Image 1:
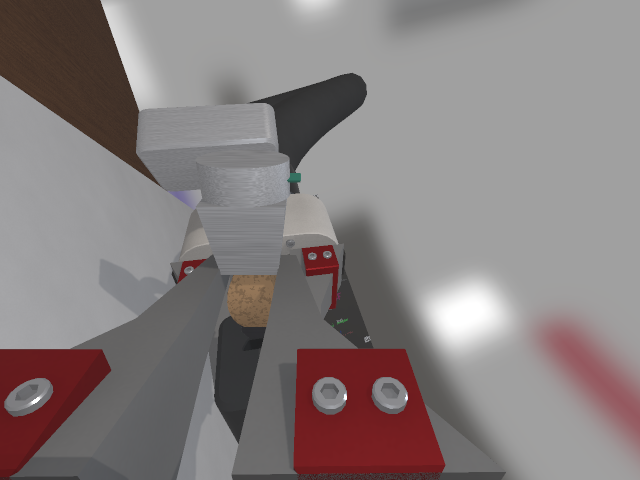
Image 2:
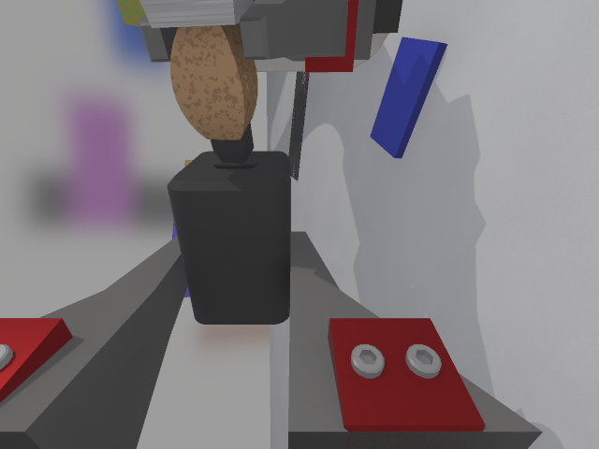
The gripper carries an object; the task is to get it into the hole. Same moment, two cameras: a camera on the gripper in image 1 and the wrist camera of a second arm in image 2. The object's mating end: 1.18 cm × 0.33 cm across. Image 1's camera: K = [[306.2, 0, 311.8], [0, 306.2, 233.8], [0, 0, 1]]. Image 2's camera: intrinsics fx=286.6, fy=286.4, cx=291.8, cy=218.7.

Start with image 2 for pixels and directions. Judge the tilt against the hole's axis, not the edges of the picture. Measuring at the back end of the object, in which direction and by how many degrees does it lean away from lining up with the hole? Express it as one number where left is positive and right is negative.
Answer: +5.3°
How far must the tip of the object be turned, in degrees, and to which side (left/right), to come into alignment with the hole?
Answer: 5.3 degrees, left
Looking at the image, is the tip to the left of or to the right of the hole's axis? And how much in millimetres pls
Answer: 0 mm
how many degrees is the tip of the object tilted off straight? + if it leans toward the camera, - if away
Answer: -12.4°
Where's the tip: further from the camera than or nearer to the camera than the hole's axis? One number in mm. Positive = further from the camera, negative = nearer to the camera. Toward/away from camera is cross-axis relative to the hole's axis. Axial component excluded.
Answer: -2
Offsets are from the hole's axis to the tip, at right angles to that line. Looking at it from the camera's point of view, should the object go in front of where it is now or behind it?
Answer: behind
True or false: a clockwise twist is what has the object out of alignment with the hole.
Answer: True
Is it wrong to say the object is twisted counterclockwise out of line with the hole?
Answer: Yes
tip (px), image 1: x=260, y=335
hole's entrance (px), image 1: x=260, y=342
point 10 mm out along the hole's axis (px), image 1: x=257, y=327
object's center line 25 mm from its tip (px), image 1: x=254, y=279
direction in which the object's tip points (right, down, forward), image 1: [-0.02, 0.88, 0.48]
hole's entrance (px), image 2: x=235, y=166
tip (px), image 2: x=233, y=161
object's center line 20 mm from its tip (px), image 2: x=218, y=83
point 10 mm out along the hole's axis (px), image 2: x=232, y=130
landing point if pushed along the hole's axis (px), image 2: x=234, y=168
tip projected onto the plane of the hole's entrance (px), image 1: x=260, y=338
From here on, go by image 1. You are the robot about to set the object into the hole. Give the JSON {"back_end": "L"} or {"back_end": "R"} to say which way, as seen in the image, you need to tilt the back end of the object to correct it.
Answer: {"back_end": "L"}
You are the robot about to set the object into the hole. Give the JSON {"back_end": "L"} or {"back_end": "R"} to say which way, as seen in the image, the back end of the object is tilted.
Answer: {"back_end": "R"}
